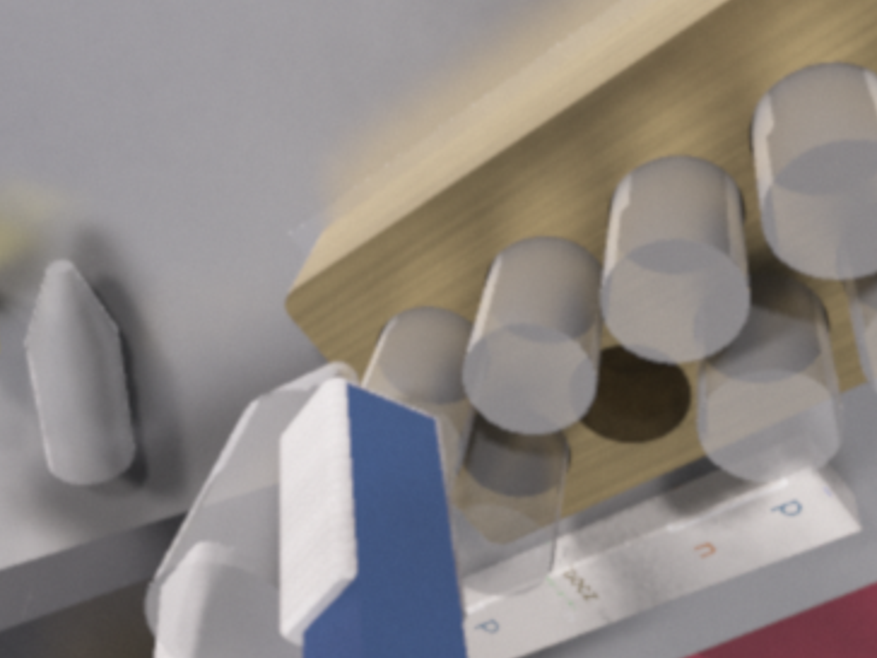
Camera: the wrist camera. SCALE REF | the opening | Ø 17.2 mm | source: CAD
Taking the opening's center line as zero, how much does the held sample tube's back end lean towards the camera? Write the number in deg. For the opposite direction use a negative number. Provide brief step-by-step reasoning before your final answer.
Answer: If it were straight, the held sample tube would be seen about 36° from end-on
It's seen about 37° from end-on
Its back end leans 37 - 36 = 1° farther from the camera, so its tip points closer to the camera
Answer: -1

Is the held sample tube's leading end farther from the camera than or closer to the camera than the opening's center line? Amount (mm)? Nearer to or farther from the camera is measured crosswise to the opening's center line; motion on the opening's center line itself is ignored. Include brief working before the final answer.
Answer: Tip at (340, 376), opening at (629, 395)
Gap along the axis ≈ 33.5 mm
Pushed straight in, it lands at (395, 250)
Its miss has a component of 90.7 px closer to the camera
Scale that way ≈ 6.01 px/mm
Offset = 90.7 / 6.01 = 15.1 mm
Answer: Closer, 15.1 mm

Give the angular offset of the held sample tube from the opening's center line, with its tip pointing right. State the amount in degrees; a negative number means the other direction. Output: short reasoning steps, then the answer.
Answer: Tip at (340, 376)
30 mm back along its center line: (266, 542)
If it were straight, that would be at (270, 537)
The difference has a component of 3.7 px left
At about 9.89 px/mm, that's 3.7 / 9.89 = 0.4 mm
Its back end leans asin(0.4 / 30) = 1° that way, so its tip points right
Answer: +1
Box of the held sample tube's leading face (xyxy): [324, 362, 357, 390]
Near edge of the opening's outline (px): (644, 346)
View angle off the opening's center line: 33°
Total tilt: 2°
